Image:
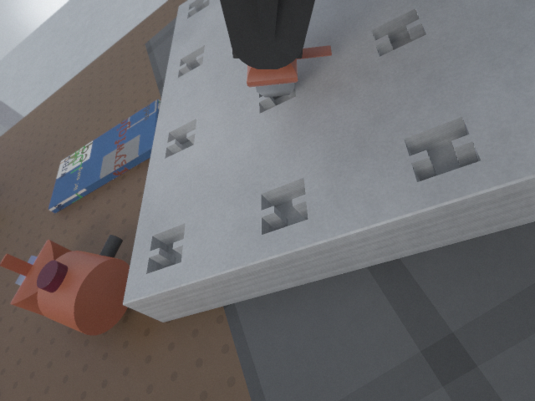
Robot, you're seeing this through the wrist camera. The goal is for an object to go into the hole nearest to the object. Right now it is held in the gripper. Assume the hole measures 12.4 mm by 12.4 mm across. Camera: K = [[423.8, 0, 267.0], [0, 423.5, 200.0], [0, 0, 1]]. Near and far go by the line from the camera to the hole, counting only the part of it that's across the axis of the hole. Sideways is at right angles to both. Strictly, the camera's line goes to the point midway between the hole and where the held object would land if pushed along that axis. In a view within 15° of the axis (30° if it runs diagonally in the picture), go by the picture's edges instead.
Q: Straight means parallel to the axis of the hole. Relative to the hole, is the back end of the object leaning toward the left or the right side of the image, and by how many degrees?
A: Toward the right side, 22 degrees
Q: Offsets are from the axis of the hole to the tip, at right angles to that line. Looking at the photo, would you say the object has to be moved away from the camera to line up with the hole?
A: Yes
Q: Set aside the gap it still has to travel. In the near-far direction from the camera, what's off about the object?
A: It's too near the camera.
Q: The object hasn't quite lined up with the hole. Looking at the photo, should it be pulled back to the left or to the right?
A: It should be pulled back to the left.
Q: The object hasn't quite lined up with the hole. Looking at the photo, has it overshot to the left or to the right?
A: It has overshot to the right.
